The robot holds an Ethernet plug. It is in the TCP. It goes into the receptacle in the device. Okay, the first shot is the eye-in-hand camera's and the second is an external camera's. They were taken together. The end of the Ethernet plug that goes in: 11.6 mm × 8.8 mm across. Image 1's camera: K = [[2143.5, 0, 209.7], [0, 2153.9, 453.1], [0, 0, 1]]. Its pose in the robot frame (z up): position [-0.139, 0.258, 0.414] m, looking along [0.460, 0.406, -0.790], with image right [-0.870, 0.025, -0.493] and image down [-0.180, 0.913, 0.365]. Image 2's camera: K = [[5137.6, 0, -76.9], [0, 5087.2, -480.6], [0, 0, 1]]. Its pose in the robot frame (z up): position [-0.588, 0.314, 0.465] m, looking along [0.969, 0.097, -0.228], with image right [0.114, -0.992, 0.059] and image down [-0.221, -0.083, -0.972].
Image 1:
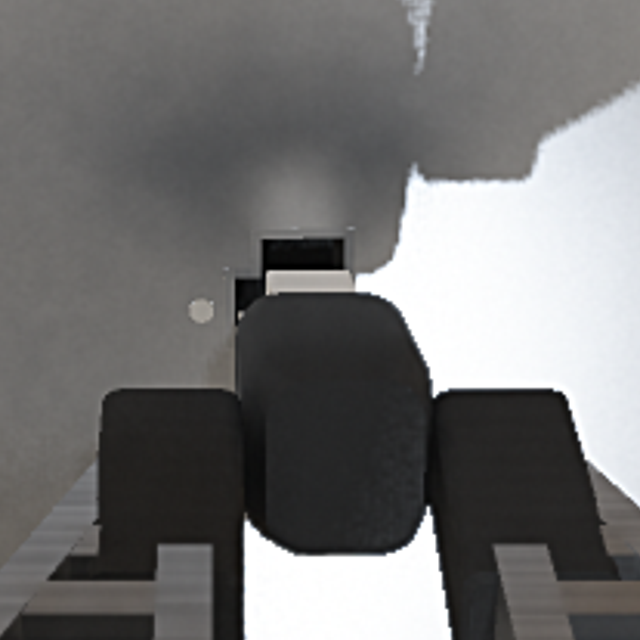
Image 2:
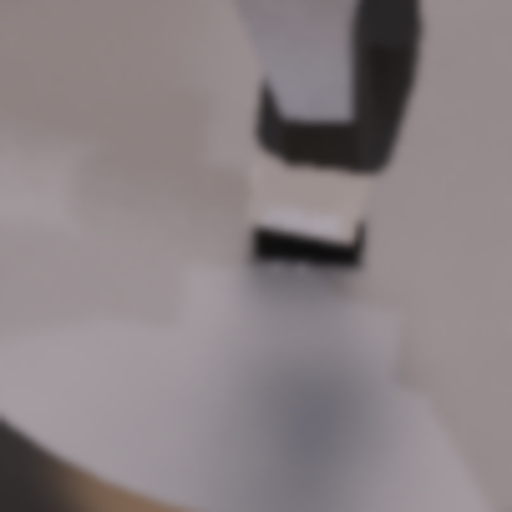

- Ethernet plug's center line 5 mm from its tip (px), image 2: [309, 181]
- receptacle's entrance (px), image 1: [303, 306]
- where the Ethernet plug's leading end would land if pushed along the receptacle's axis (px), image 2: [299, 238]
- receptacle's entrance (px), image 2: [309, 239]
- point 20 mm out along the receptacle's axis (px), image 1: [317, 399]
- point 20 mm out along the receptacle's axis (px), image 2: [317, 121]
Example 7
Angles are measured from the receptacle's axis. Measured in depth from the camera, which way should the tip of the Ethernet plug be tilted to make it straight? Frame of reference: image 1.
Toward the camera
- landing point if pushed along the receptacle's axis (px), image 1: [303, 318]
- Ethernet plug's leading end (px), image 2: [301, 209]
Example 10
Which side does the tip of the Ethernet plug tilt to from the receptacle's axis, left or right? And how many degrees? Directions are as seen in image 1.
left, 2 deg
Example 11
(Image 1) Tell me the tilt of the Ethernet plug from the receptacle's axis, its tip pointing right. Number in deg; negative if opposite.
-2
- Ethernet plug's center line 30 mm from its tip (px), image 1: [337, 444]
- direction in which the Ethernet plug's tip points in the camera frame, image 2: [-0.12, 0.70, 0.71]
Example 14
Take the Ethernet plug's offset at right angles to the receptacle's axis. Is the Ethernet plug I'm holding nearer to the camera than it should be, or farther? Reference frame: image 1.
It's farther than it should be.
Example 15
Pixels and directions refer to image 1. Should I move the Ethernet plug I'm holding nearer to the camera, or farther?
I should move it nearer.
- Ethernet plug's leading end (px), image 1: [306, 340]
